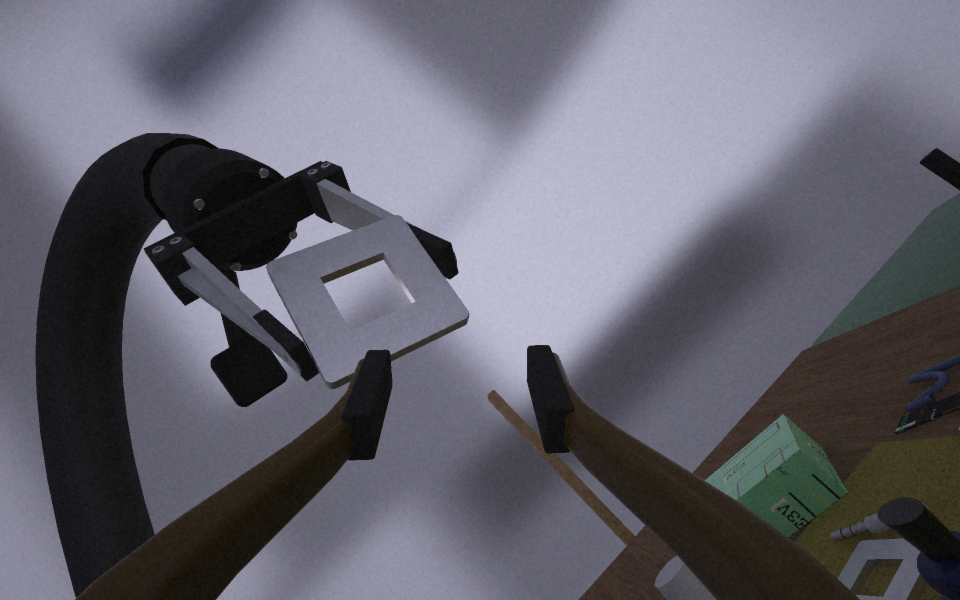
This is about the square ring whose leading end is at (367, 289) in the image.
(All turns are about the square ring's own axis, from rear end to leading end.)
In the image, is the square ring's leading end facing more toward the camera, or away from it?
Toward
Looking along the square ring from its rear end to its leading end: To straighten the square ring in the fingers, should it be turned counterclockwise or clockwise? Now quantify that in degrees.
Clockwise, 12°
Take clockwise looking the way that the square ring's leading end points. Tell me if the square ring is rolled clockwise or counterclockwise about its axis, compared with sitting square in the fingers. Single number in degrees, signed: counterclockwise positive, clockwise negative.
+12
